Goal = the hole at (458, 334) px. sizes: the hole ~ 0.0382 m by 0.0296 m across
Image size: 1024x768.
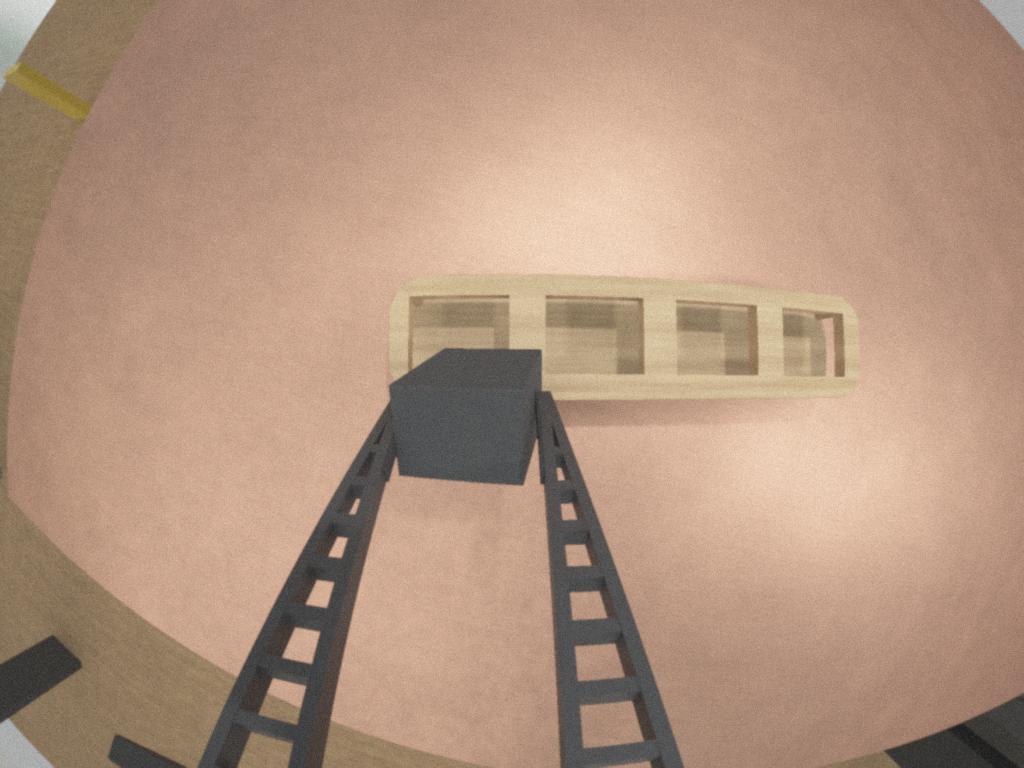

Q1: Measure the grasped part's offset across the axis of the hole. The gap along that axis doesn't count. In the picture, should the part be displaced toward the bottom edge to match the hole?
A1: No

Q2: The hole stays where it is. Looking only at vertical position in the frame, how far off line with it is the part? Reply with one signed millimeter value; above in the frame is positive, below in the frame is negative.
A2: -19 mm

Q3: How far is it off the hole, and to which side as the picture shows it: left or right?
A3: 14 mm to the right

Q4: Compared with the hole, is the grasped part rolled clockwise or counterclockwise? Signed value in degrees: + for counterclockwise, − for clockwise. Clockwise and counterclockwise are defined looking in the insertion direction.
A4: 0.0

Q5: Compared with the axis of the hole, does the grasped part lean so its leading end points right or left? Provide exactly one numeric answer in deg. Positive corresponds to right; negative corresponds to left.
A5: 9.4

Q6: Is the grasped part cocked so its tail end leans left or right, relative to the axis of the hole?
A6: left

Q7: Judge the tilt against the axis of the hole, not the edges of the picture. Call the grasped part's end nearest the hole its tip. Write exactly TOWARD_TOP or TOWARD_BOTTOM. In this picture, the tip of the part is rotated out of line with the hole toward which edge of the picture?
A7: TOWARD_TOP

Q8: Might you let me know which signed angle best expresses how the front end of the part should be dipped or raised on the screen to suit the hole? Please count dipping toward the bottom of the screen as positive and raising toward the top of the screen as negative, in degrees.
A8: +15.3°

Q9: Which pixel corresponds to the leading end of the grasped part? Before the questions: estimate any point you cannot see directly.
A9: (493, 383)

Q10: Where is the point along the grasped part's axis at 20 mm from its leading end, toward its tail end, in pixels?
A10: (480, 401)

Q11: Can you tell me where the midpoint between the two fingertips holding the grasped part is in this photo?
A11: (472, 396)

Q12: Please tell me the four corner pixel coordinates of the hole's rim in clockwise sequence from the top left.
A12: (409, 296), (509, 294), (509, 373), (407, 373)

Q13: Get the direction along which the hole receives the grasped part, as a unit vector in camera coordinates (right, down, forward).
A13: [0.00, -0.01, 1.00]

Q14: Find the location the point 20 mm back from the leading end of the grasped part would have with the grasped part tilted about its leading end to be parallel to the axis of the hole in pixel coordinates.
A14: (491, 384)

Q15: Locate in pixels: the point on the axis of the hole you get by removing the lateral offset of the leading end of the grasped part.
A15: (456, 332)

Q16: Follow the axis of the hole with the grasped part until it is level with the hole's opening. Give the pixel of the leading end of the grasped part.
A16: (494, 383)
